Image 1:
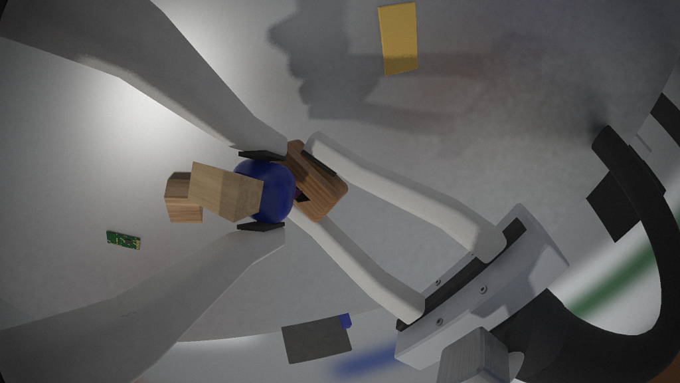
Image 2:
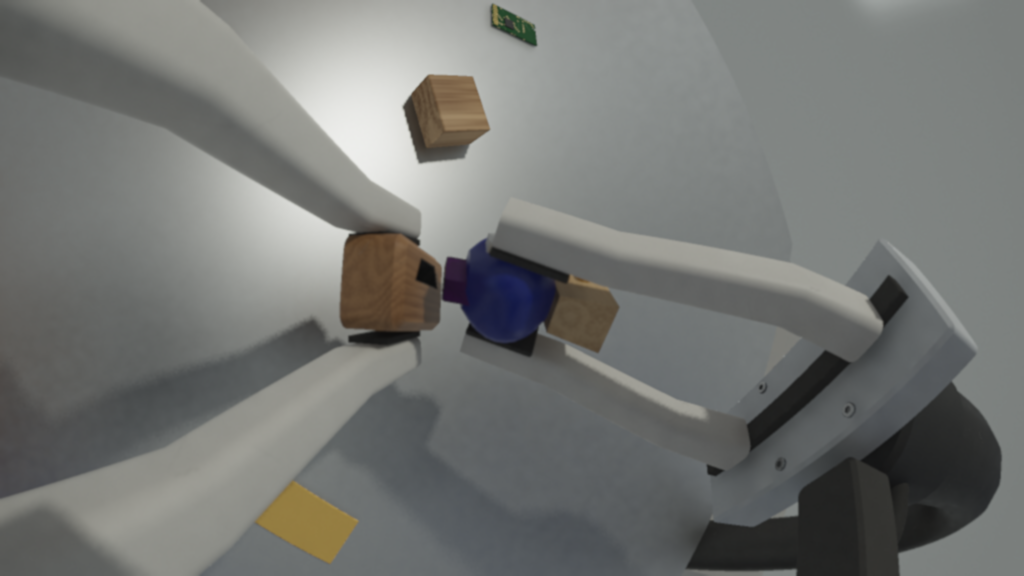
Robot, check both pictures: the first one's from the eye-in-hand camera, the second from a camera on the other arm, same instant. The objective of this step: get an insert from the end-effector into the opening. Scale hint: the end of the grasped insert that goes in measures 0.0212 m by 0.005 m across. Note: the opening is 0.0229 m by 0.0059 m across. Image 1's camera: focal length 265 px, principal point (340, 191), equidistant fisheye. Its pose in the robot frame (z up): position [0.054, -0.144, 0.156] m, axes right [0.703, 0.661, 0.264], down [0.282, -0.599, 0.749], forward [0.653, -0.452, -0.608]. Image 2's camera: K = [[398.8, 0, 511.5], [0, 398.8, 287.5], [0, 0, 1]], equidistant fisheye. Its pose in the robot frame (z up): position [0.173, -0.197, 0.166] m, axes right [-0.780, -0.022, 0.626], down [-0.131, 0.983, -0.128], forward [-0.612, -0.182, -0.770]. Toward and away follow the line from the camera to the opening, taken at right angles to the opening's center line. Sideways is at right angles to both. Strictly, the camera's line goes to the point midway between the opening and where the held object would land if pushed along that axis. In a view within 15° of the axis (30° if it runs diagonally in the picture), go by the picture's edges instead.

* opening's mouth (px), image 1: (290, 188)
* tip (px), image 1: (286, 190)
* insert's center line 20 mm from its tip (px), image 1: (258, 190)
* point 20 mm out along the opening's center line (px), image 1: (268, 200)
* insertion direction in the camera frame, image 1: [0.35, -0.29, 0.89]
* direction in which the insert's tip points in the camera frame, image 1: [0.46, 0.01, 0.89]
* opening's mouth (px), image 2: (427, 273)
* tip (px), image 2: (444, 274)
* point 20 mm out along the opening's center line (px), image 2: (497, 274)
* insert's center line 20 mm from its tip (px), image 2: (512, 286)
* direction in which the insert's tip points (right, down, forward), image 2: [-0.96, -0.17, -0.22]
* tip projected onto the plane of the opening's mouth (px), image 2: (427, 274)
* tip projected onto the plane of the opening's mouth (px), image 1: (291, 188)
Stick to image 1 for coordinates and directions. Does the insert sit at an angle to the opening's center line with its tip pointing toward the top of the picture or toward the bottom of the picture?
down
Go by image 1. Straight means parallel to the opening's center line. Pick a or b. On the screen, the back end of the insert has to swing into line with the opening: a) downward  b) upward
a
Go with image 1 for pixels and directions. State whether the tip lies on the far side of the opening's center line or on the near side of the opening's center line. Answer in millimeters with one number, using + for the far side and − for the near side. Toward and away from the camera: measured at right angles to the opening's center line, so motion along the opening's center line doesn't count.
0
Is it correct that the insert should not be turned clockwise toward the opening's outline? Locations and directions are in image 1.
No
